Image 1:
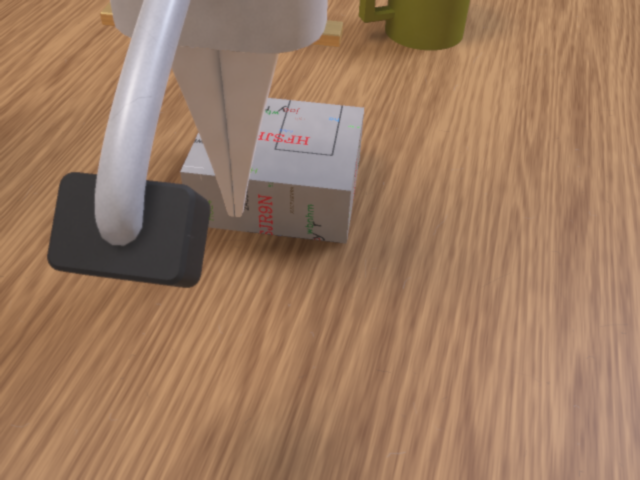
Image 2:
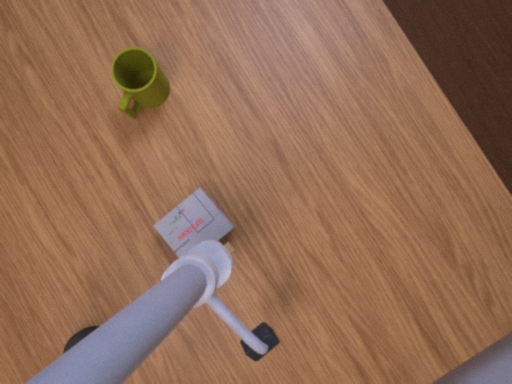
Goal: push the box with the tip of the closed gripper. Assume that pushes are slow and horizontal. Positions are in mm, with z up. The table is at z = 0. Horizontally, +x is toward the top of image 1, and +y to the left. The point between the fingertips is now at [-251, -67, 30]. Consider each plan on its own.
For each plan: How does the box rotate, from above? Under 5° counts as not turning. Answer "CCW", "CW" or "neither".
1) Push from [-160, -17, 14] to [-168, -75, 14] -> CW
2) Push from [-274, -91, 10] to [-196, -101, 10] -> CCW
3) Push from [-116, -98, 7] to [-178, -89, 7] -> neither
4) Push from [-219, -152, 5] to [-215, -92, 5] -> CW
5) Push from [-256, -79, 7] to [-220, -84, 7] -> neither
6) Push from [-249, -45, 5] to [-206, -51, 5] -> CW
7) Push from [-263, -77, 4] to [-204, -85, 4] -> neither
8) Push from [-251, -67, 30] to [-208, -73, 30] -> CW
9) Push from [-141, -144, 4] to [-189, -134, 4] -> CW
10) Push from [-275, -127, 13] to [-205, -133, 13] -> CCW
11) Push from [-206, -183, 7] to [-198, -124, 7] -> neither
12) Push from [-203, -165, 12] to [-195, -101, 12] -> neither
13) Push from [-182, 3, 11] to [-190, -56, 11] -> neither
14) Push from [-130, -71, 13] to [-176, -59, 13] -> CCW
